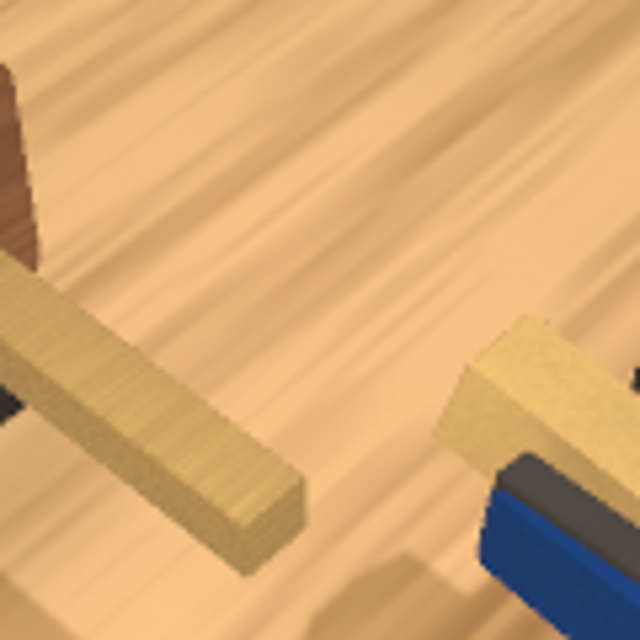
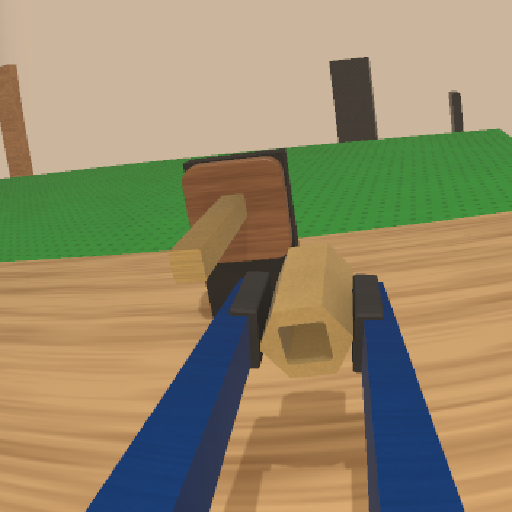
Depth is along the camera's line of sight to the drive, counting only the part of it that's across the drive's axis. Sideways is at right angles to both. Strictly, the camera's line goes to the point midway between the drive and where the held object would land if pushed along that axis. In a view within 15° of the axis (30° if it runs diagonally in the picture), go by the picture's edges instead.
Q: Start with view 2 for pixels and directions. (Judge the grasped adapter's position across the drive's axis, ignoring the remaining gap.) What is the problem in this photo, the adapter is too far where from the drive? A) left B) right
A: B
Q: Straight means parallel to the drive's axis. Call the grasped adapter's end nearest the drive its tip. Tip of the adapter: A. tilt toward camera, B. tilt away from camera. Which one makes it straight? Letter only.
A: B
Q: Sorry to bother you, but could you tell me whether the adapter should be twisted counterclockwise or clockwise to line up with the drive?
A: Clockwise
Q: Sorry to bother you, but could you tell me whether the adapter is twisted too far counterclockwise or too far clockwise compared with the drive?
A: Counterclockwise
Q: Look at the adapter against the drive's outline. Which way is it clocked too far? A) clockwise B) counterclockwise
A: B
